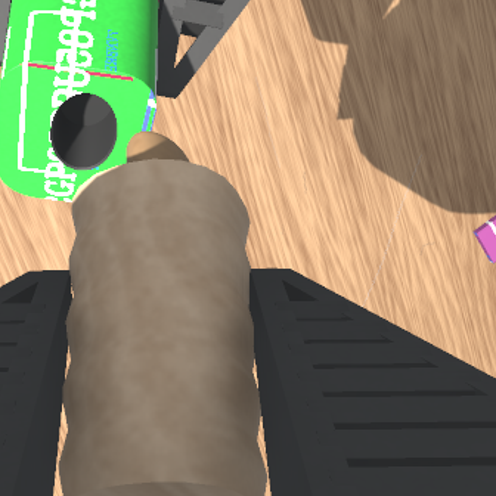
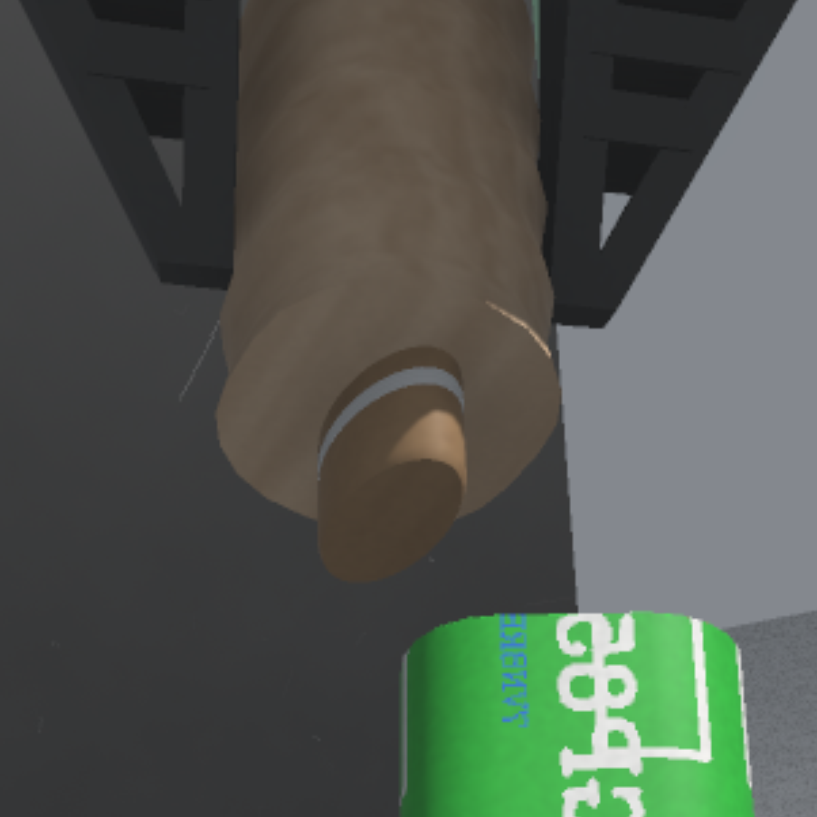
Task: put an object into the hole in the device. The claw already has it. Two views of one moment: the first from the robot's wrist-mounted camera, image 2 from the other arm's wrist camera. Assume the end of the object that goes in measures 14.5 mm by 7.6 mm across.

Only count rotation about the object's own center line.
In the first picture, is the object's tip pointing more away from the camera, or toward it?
Away
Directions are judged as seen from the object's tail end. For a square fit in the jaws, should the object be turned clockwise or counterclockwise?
Clockwise
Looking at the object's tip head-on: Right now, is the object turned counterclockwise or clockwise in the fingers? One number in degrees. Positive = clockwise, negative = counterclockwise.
22
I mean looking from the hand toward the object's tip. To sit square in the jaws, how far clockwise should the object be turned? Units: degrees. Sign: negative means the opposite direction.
22
